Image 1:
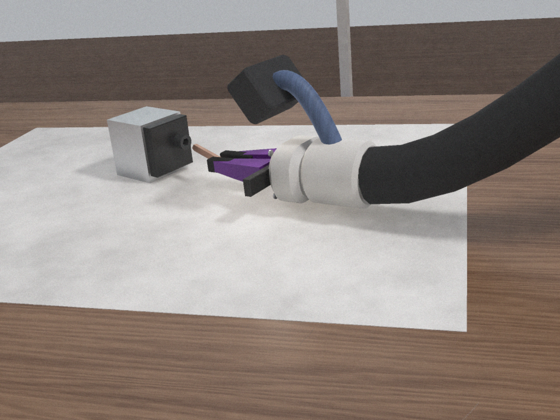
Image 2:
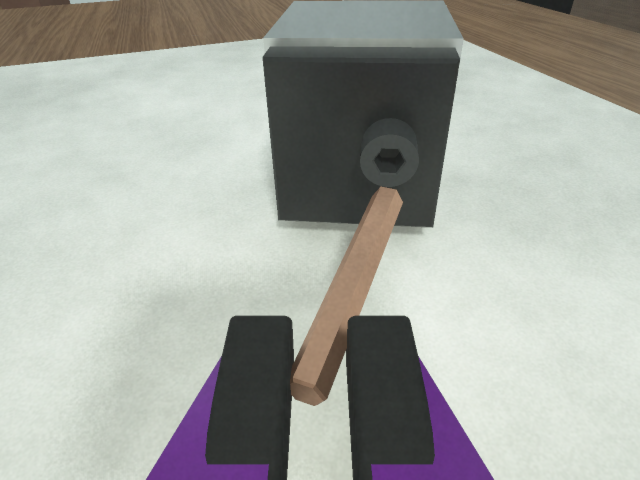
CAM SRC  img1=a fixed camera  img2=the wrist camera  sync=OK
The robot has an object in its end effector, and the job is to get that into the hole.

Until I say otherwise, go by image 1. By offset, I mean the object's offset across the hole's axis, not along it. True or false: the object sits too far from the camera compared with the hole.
True
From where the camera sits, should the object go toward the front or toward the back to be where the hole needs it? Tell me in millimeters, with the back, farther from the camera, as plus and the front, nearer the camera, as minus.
-1 mm
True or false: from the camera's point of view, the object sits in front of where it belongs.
False
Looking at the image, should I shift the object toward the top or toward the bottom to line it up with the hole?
Shift it toward the top of the image.
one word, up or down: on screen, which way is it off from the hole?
down
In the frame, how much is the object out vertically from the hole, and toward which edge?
2 mm, toward the bottom edge
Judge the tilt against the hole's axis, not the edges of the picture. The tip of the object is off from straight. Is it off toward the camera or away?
away
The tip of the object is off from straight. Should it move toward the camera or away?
toward
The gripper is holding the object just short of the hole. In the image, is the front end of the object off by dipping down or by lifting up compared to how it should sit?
up
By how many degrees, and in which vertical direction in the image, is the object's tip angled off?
11° up
